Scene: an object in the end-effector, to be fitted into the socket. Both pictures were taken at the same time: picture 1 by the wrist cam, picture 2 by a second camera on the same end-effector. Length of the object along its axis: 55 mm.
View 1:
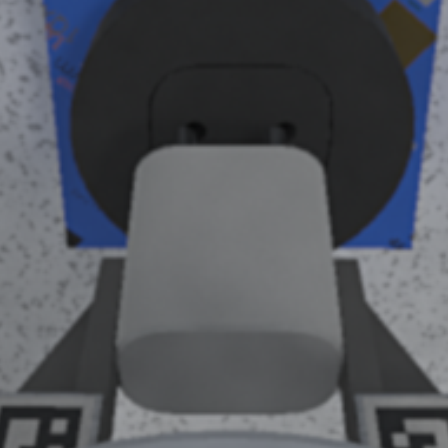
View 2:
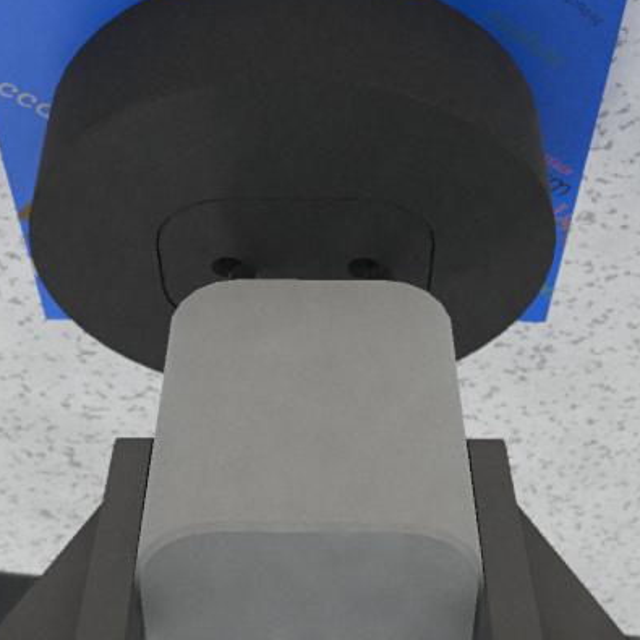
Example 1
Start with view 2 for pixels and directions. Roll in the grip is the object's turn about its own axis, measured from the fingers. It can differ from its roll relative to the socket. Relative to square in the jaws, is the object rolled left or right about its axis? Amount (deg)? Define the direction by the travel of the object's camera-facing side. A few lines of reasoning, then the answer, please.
Across its tip, its midline runs from (229, 275) to (394, 276)
Square in the fingers, that would run from (229, 275) to (394, 276)
So it's rolled about 0°
Final answer: 0 degrees
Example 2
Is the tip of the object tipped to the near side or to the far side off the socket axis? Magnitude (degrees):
15 degrees to the far side
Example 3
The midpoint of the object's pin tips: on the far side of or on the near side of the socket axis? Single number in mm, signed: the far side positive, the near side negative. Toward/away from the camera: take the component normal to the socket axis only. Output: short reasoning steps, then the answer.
View 2: tip at (311, 275), socket at (295, 267)
View 1: tip at (229, 132), socket at (240, 131)
Let g be the gap along the axis, d the offset away from view 2's camera, and s the offset to the right in view 2
s ≈ 2.2 mm
In view 2 it looks 1.1 mm out along the axis: 0.8 g + 0.6 d = 1.1
In view 1 it looks 0.2 mm out along the axis: 0.49 g - 0.87 d - 0.03 s = 0.2
Solving: g = 1.1 mm, d = 0.3 mm
Final answer: 0.3
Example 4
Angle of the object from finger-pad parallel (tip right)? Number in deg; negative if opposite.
0
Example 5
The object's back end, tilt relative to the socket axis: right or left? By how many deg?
0 degrees
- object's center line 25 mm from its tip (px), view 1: (229, 226)
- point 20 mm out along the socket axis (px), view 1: (241, 183)
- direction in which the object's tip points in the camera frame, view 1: [0.00, -0.64, 0.77]
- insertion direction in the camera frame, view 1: [0.00, -0.43, 0.90]
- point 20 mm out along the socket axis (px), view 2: (294, 391)
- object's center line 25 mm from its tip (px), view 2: (310, 403)
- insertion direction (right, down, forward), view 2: [0.00, -0.75, 0.67]
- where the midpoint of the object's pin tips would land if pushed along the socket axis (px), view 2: (311, 269)
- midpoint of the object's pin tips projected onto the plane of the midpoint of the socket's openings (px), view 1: (229, 130)
